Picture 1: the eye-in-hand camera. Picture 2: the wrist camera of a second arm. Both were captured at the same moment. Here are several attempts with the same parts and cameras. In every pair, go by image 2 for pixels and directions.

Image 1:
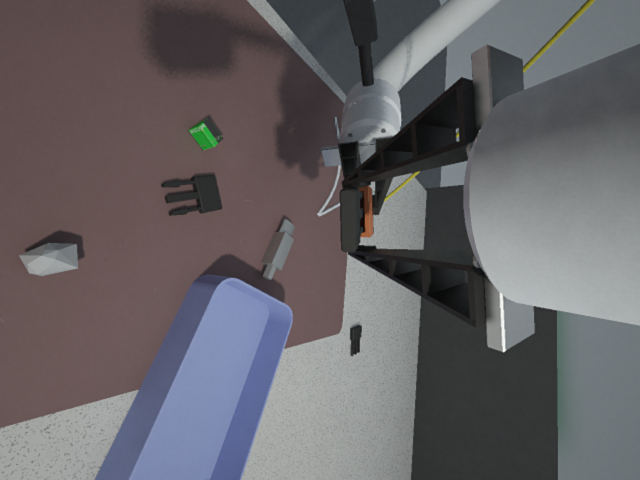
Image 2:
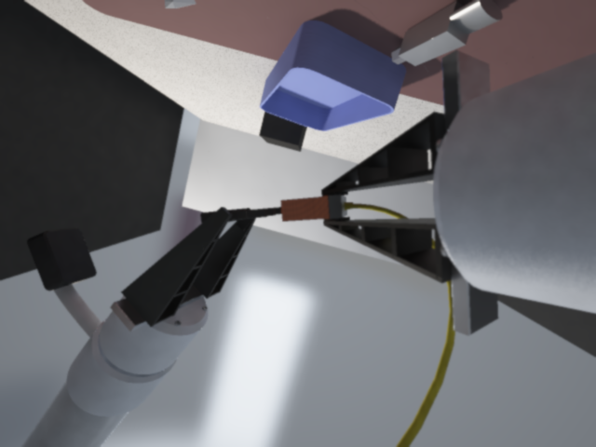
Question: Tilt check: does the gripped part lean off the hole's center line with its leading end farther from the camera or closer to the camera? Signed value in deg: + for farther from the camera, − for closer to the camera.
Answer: -6
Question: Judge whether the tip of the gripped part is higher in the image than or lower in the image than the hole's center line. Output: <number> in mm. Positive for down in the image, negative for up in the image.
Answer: +0.1
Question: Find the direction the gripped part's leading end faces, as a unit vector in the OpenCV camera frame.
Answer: [0.93, -0.06, -0.36]

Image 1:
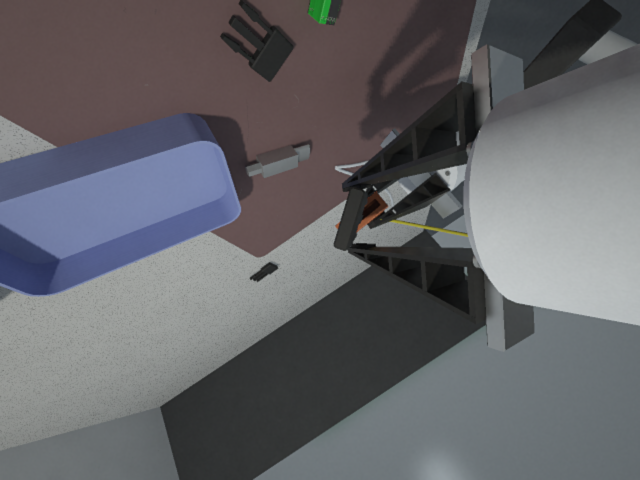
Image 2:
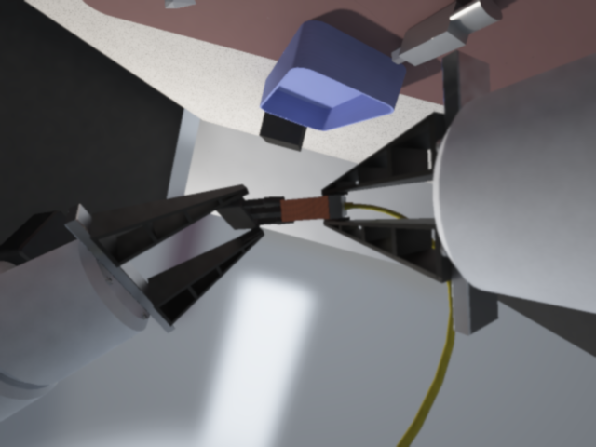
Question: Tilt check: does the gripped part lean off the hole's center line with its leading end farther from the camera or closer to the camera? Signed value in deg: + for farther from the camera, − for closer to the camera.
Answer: 0
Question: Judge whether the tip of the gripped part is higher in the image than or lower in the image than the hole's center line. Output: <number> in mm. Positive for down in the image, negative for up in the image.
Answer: +0.1
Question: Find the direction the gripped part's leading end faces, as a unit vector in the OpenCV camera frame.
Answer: [0.96, -0.06, -0.26]

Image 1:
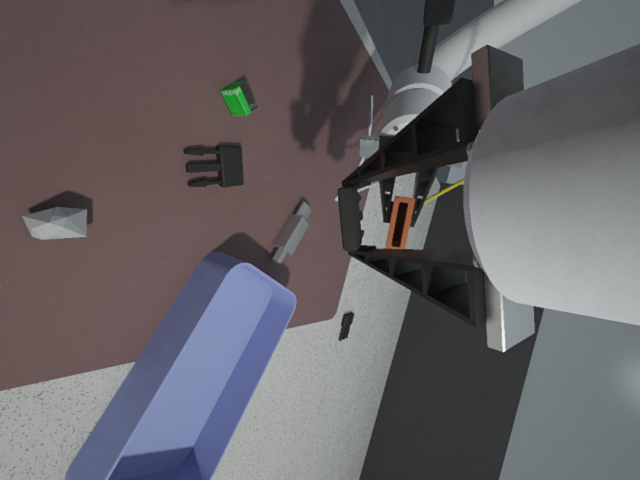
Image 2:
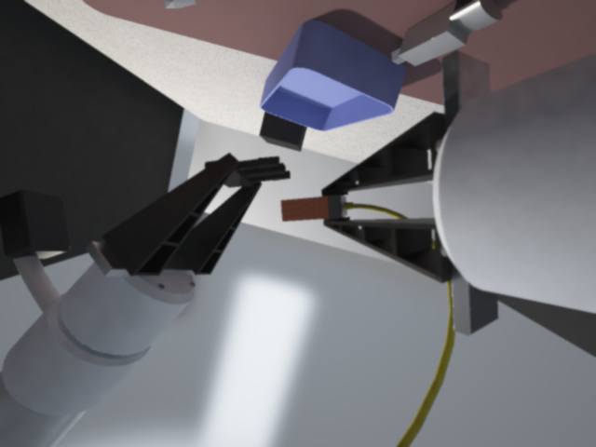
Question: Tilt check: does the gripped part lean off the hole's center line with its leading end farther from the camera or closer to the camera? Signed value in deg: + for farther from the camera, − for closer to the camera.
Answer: +1
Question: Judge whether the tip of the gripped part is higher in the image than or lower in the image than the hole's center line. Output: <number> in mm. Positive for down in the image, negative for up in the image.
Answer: -29.9
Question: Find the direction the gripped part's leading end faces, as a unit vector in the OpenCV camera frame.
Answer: [0.97, -0.06, -0.24]

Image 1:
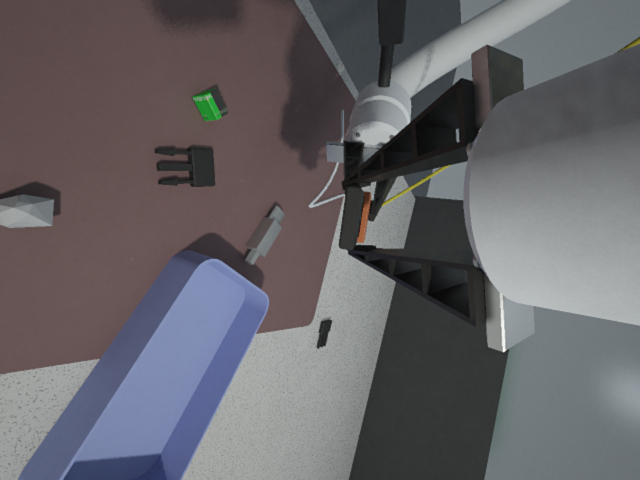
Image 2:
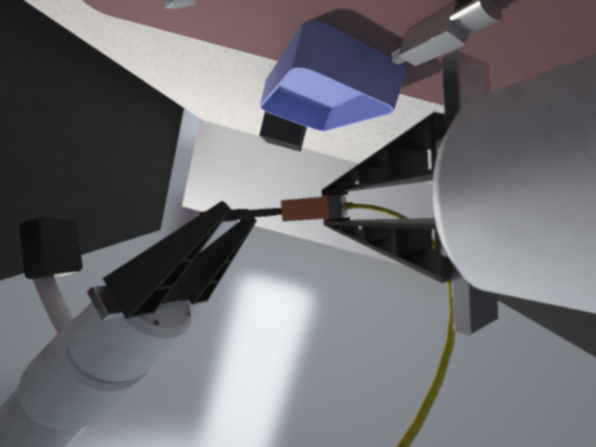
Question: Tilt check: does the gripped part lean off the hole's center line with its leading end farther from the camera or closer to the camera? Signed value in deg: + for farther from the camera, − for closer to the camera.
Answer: 0
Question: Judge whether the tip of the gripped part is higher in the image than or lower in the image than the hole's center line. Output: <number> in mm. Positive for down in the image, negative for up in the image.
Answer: +0.3
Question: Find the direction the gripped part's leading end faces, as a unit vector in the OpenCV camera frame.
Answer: [0.96, -0.06, -0.26]
